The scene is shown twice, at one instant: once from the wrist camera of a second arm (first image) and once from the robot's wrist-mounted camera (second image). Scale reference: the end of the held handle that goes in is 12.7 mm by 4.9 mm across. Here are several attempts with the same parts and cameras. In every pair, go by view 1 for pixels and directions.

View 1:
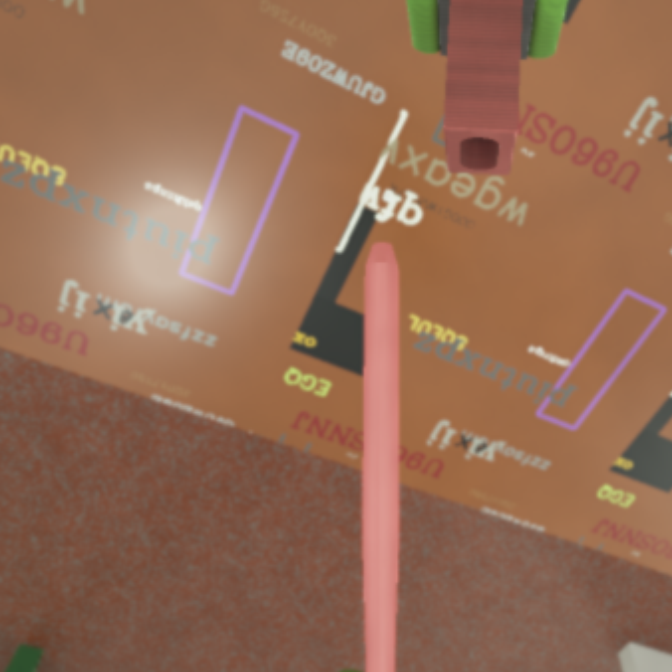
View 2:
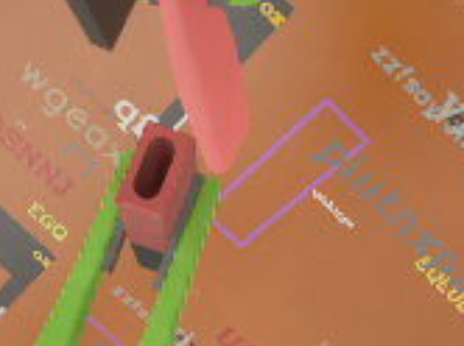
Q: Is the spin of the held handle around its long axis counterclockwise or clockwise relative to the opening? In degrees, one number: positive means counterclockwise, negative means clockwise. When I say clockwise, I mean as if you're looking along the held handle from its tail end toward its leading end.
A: -4
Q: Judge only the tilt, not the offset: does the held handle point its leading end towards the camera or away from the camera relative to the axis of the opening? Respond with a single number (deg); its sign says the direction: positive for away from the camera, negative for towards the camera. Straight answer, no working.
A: 5
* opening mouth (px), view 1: (479, 154)

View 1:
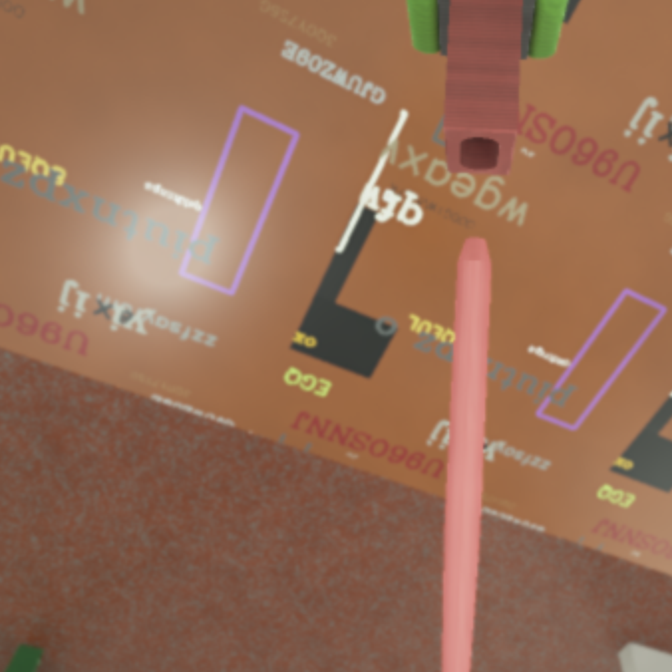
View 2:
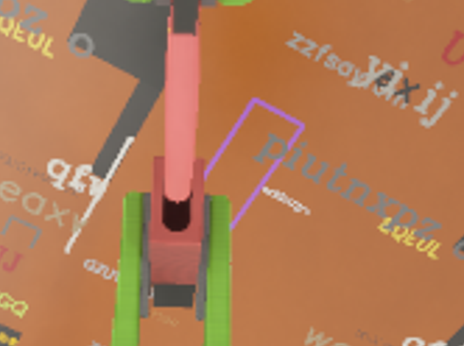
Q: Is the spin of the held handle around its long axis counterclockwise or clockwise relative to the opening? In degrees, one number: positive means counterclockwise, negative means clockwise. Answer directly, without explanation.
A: 0
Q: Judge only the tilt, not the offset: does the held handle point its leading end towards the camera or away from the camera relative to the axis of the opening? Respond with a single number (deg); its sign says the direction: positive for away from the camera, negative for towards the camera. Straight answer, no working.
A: 0
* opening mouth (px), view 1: (479, 154)

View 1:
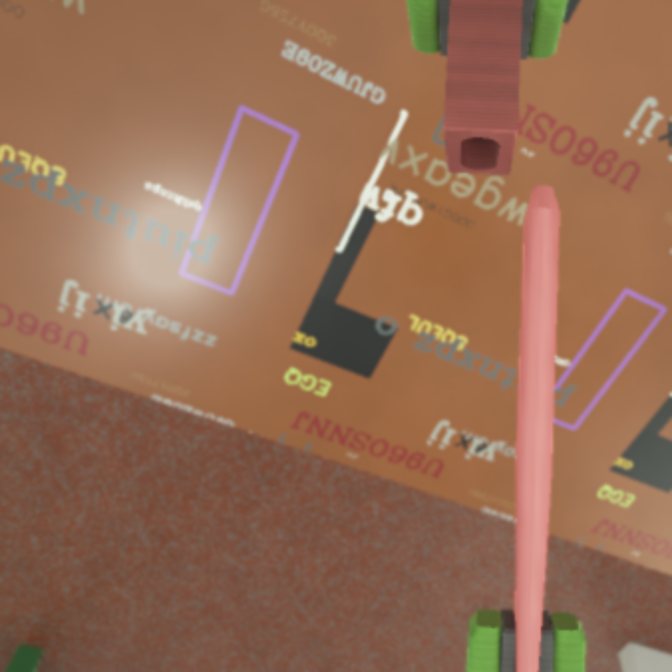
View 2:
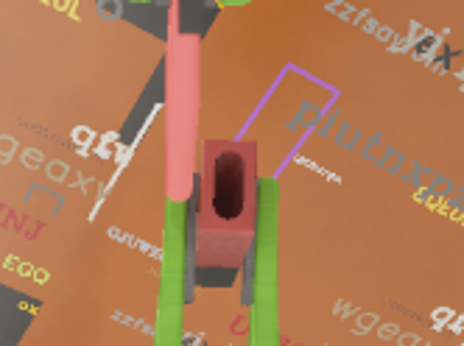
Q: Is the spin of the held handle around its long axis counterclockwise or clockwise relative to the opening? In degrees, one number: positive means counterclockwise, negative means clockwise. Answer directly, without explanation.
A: 2
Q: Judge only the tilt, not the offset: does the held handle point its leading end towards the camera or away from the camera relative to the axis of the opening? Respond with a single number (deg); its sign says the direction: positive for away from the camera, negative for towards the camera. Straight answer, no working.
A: -3
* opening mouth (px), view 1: (479, 154)

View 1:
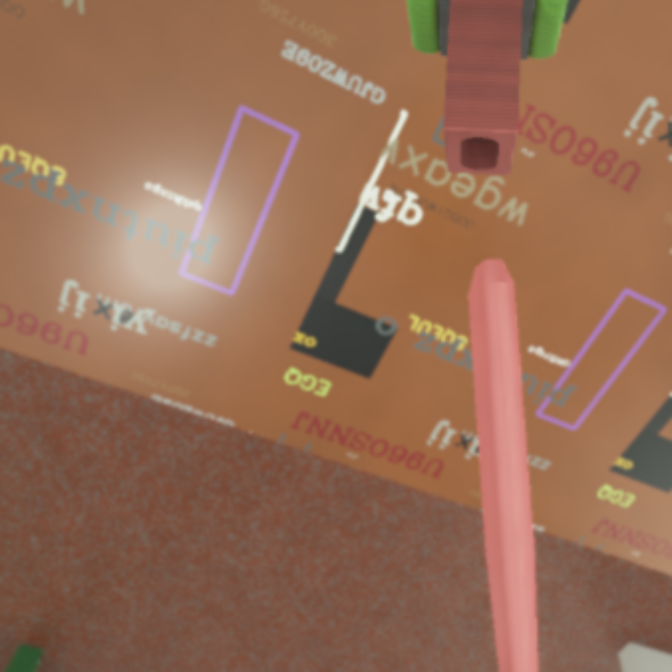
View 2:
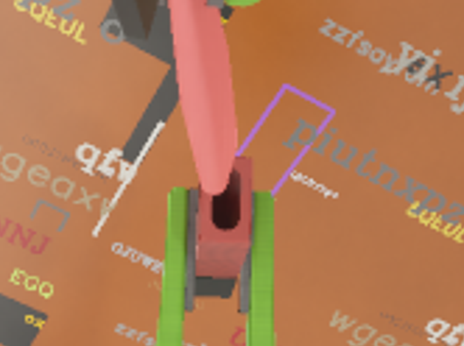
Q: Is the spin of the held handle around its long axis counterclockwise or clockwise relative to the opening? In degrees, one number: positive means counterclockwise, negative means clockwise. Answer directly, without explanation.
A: -13
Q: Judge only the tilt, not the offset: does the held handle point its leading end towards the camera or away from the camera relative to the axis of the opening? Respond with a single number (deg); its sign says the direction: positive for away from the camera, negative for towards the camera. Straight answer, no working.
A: -1
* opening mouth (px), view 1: (479, 154)

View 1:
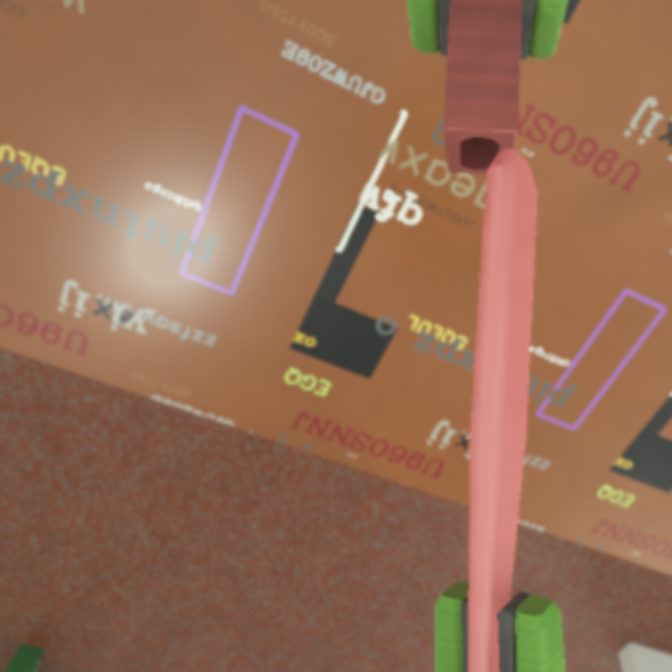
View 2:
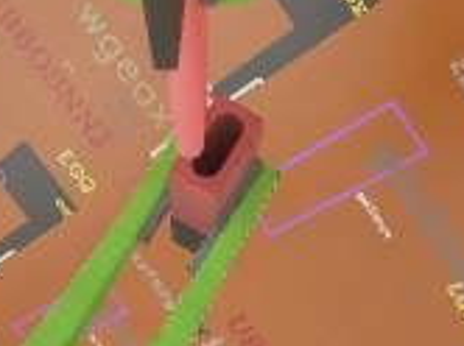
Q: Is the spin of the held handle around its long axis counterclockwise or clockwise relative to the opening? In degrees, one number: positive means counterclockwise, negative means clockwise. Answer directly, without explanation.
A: 25
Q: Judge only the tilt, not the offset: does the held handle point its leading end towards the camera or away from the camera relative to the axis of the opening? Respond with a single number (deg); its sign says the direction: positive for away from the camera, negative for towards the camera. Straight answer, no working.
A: 4
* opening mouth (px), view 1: (479, 154)

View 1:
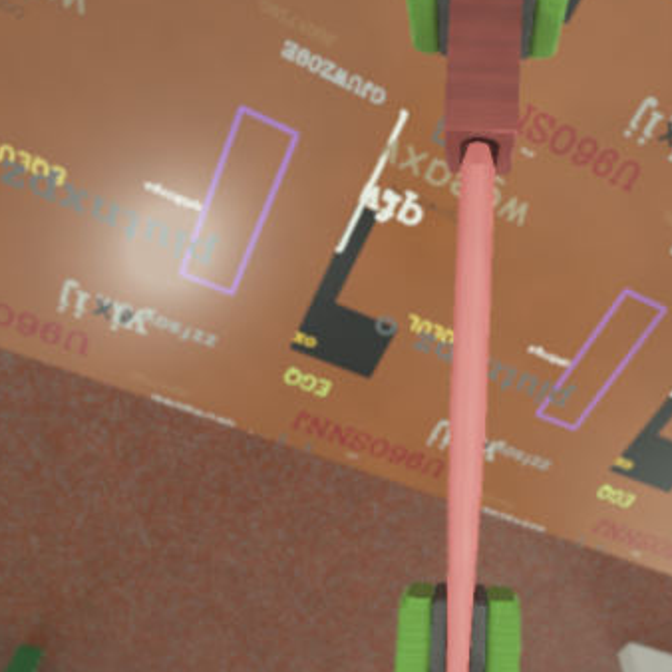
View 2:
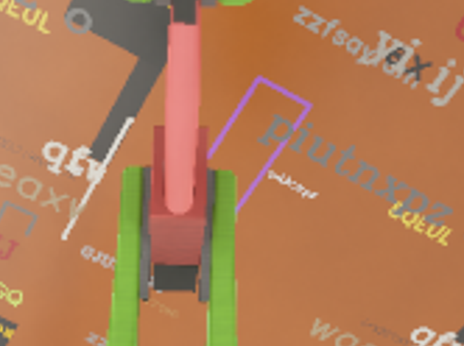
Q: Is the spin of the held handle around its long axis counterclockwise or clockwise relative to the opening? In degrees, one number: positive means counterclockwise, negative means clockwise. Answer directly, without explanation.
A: 0
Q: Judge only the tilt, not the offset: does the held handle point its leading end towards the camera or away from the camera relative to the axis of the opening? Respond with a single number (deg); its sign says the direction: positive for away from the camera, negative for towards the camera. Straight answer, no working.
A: -2
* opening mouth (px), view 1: (479, 154)
